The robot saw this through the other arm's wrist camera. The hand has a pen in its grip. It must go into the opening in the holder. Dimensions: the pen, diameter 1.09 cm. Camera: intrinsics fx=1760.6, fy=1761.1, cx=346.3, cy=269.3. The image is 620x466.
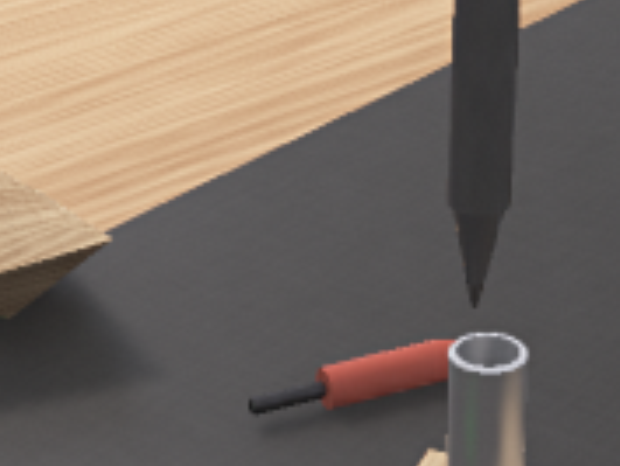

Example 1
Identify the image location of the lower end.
(474, 306)
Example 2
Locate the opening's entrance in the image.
(488, 351)
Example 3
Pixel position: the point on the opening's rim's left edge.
(455, 350)
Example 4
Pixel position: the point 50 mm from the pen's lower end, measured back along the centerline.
(485, 31)
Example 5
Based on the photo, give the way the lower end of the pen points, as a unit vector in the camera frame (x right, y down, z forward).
[0.00, 0.90, 0.43]
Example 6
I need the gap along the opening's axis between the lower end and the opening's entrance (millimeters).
7.2 mm
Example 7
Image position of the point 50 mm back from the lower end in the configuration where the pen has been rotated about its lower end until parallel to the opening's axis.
(479, 33)
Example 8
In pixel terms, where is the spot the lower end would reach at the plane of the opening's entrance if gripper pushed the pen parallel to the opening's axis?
(473, 342)
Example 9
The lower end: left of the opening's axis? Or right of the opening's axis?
left
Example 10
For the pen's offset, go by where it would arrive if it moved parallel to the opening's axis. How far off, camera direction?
3.0 mm too far from the camera.
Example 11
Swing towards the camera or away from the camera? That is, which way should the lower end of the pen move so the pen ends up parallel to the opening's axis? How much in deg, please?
away, 1 deg
